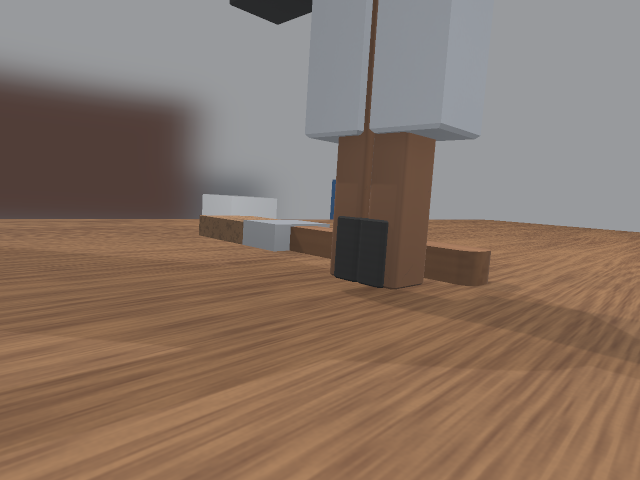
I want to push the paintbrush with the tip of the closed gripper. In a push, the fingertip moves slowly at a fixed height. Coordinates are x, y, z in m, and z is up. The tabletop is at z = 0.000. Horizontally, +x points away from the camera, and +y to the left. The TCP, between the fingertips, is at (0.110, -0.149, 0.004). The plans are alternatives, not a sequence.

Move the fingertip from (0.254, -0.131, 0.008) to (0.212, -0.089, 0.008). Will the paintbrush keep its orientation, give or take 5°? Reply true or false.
false

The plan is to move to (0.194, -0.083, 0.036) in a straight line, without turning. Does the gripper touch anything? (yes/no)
no

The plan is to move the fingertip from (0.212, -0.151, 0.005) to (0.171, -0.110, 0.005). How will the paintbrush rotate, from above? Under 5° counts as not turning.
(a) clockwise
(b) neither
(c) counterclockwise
a

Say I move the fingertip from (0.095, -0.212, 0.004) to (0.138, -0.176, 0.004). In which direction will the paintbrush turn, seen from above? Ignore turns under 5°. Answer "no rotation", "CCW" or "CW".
no rotation

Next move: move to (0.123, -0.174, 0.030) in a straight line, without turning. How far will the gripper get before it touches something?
All the way

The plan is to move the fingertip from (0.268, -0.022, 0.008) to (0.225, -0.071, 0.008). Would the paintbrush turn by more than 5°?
No
